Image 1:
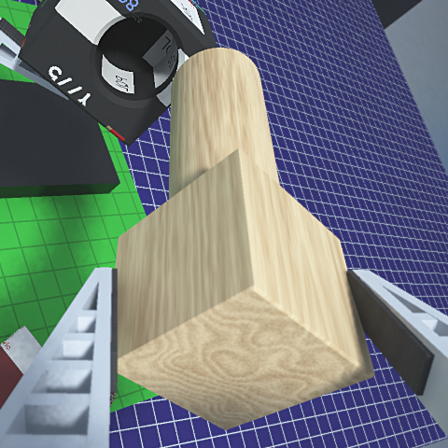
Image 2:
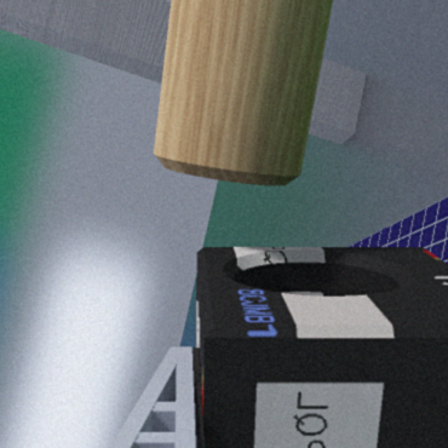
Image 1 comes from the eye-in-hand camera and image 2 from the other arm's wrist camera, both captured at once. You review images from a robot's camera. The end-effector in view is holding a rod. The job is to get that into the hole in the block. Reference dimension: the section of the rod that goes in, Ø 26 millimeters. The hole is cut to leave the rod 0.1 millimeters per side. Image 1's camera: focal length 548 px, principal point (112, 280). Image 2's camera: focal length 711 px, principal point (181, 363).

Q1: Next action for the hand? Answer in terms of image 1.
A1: Swing the rod's rear end 6° right and 5° closer to the camera, pivoting on its tip. Shift the rod 22 mm left and 8 mm closer to the camera. Then slide it straight in.
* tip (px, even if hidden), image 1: (214, 87)
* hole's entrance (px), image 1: (136, 62)
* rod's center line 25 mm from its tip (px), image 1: (218, 136)
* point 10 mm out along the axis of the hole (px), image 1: (137, 76)
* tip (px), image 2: (225, 175)
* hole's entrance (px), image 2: (315, 270)
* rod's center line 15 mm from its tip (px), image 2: (239, 84)
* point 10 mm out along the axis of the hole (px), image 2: (320, 206)
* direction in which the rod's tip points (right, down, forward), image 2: [-0.13, 0.93, 0.34]
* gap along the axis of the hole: 13 mm
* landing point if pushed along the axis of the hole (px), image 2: (223, 245)
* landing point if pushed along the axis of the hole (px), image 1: (209, 70)

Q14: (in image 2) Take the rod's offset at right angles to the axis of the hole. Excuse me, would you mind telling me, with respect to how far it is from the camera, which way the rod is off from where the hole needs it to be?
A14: Too far from the camera

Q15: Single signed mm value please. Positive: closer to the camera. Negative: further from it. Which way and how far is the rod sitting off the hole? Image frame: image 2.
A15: -17
